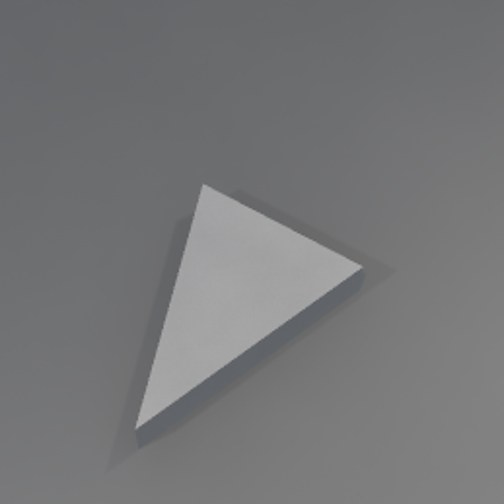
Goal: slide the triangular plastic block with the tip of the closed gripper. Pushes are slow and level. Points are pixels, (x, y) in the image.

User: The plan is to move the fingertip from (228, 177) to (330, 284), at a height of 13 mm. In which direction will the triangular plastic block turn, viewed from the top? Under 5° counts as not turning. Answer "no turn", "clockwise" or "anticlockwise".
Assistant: clockwise
